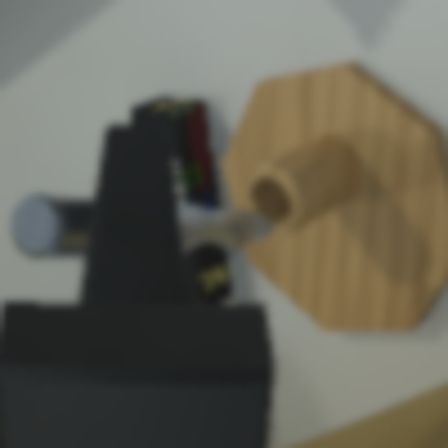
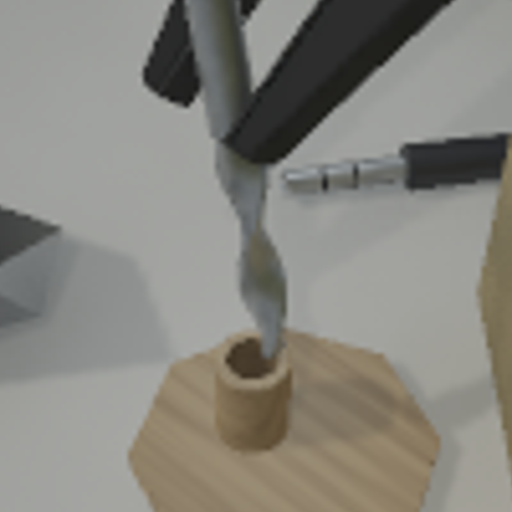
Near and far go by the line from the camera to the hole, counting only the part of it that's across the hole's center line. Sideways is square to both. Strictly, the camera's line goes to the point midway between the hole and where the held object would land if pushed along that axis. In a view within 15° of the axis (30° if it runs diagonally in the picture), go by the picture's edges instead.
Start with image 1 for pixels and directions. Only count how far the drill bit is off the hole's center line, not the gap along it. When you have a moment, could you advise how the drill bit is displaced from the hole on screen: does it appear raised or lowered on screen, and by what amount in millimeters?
Lowered, 4 mm
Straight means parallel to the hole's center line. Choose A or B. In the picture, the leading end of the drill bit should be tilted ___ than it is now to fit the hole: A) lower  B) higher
B
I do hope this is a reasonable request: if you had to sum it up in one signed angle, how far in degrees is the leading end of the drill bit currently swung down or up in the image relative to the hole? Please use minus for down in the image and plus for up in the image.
-11°
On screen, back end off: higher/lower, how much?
Higher, 11°
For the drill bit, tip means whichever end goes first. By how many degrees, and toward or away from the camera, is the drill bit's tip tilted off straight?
26 degrees, away from the camera.
